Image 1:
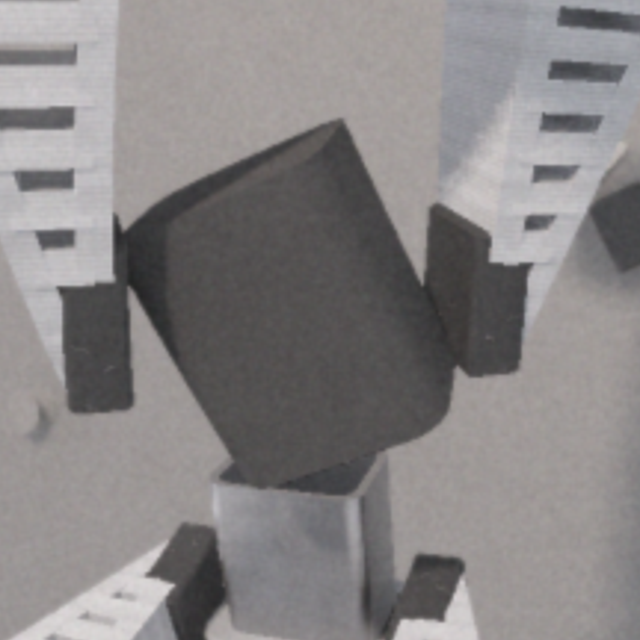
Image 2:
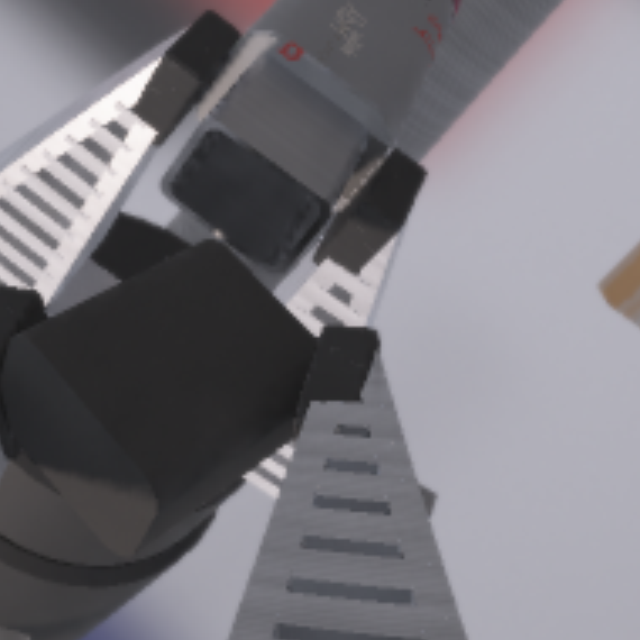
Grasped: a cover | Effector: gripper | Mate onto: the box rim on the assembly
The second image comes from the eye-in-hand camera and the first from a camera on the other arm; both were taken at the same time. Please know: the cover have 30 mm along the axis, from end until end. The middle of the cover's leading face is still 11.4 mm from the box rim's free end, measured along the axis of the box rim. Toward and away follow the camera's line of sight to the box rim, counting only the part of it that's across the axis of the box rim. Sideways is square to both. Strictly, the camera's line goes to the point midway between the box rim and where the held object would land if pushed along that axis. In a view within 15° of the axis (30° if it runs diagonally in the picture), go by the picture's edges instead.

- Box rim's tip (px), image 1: (299, 466)
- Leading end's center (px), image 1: (354, 418)
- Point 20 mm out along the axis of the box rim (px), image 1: (288, 315)
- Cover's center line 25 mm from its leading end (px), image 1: (248, 221)
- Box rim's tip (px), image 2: (243, 199)
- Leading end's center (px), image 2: (251, 339)
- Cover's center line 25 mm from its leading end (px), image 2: (102, 430)
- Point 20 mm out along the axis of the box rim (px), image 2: (188, 283)
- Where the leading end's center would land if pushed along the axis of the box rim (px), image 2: (277, 290)
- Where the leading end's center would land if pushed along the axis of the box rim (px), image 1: (360, 508)
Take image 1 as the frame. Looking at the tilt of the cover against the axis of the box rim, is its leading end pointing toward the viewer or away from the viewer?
Away
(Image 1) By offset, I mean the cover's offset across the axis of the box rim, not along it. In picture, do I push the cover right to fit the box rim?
No
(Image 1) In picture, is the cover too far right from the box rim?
Yes
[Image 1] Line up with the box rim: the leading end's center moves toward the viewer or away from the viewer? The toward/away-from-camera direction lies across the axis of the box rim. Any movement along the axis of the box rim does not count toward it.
Away
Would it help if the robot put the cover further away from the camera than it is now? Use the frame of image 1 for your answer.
Yes
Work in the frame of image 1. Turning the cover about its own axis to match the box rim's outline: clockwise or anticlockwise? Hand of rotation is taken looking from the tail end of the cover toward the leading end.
Clockwise
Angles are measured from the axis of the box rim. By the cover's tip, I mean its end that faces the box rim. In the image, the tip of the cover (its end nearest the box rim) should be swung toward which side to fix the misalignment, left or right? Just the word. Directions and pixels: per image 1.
left
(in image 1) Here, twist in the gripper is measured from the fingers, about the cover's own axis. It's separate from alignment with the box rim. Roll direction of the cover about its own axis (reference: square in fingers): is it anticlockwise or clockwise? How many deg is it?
Clockwise, 31 deg
